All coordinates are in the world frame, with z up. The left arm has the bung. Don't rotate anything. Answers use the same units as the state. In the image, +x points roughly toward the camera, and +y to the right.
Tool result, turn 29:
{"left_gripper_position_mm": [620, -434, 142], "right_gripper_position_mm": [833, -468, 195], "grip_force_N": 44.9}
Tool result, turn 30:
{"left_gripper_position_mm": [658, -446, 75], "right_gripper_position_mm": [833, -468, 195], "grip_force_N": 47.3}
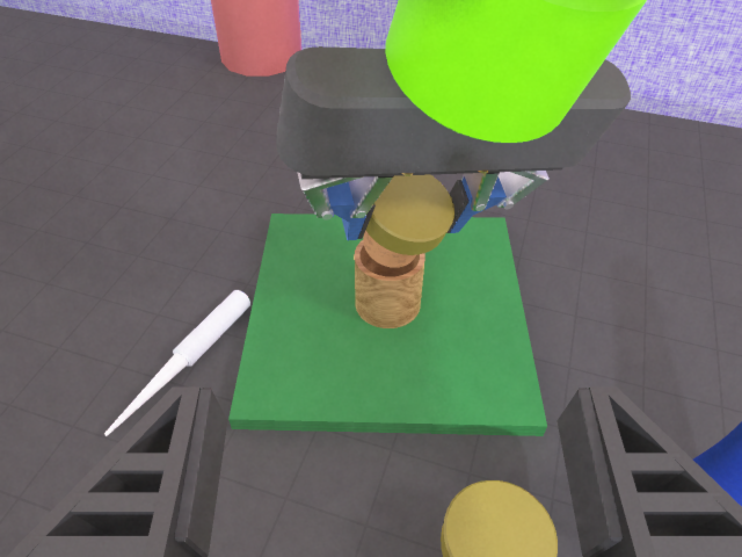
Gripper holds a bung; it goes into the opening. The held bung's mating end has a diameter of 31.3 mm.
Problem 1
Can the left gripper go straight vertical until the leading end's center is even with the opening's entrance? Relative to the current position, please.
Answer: [0, 0, -10]
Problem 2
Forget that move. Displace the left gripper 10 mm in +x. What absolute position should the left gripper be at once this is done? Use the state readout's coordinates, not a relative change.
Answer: [668, -446, 75]
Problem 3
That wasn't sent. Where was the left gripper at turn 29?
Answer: [620, -434, 142]
